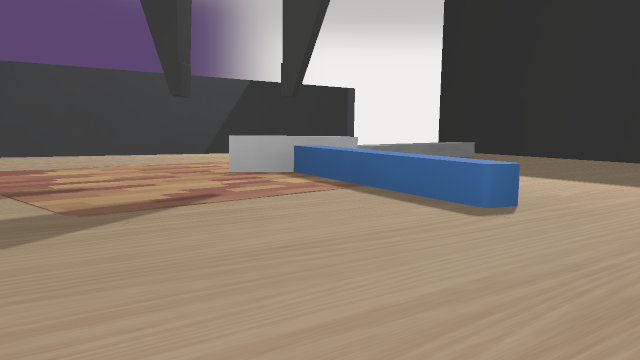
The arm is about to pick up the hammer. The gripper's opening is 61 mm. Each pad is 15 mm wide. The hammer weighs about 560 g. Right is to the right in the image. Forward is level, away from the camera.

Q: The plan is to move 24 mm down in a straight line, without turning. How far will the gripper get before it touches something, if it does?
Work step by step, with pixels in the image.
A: Path of the gripper's tip: [234, 97] to [234, 138]
Height above the table: 52 mm to 28 mm
Nothing is in the way.
Answer: All the way
